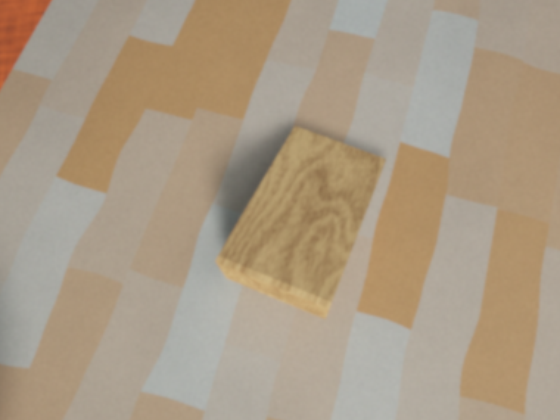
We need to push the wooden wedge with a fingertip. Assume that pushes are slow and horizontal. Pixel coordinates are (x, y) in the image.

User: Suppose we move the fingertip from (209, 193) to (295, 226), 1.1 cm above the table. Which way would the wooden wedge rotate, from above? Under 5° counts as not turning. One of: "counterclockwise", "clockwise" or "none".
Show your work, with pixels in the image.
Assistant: In the image, it goes mostly right.
The center of mass is at (300, 231).
The push's line passes through the center of mass.
Pushing right, through the center of mass, slides it with almost no turn.
Answer: none
